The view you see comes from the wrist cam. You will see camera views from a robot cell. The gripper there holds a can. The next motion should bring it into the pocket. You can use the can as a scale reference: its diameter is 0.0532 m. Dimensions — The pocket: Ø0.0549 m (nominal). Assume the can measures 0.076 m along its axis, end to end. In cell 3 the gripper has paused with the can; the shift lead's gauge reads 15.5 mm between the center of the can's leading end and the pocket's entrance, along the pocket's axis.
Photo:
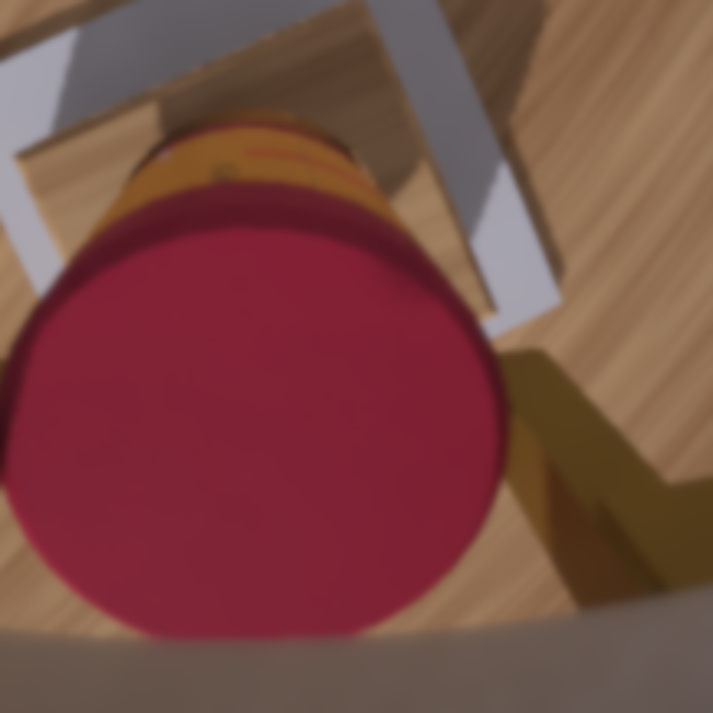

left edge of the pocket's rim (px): (110, 246)
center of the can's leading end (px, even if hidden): (250, 268)
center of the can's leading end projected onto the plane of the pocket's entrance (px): (250, 247)
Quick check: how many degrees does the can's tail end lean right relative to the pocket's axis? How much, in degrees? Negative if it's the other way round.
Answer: 0
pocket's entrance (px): (249, 247)
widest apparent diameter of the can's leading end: 273 px
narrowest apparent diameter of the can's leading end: 259 px
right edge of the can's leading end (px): (386, 266)
